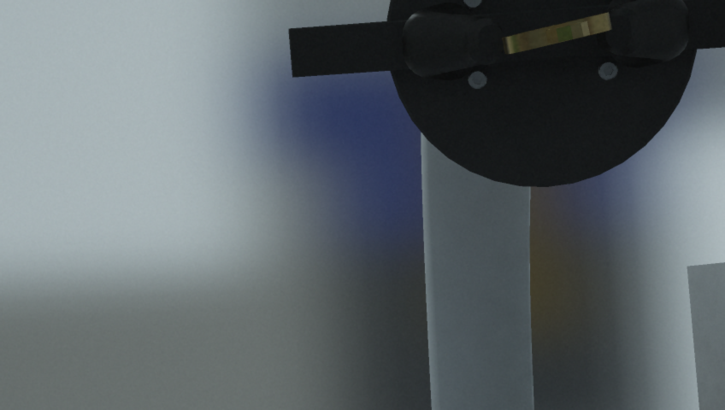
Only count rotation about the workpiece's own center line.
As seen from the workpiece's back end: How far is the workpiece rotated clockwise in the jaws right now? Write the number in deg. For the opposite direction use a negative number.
9.5
